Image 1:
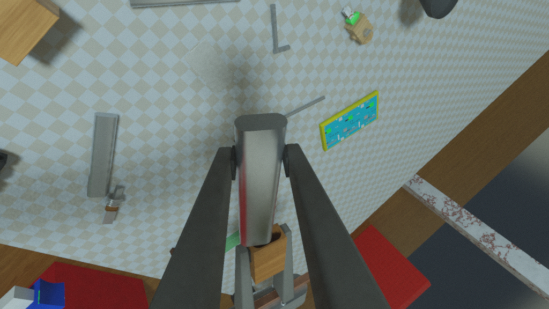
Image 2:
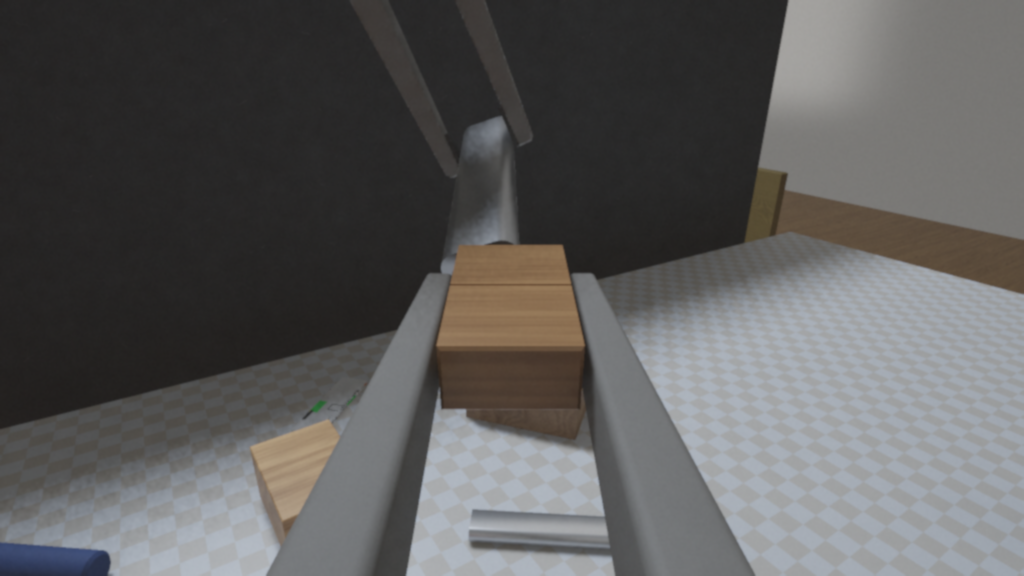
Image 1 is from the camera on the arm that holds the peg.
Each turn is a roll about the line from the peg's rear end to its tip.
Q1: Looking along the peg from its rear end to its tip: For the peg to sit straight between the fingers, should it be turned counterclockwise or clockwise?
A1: clockwise
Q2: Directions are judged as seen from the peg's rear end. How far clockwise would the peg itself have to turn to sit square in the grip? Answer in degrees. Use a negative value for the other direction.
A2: 6.2
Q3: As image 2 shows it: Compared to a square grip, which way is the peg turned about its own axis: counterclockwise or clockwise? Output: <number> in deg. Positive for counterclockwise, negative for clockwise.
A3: -6.2
